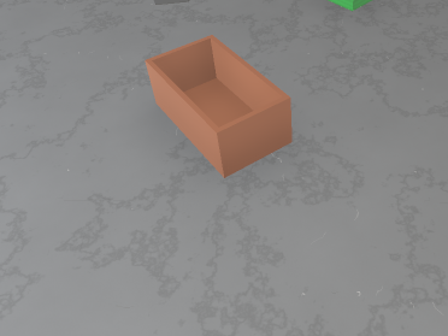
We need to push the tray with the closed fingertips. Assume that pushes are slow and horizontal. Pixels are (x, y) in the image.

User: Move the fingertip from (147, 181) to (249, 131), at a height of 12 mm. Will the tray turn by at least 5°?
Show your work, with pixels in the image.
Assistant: In the image, it goes mostly right.
The center of mass is at (218, 105). Projected to the push's height, it's at (219, 110).
The push's line passes below the center of mass.
Pushing right, below the center of mass, turns it counterclockwise.
Answer: Yes.
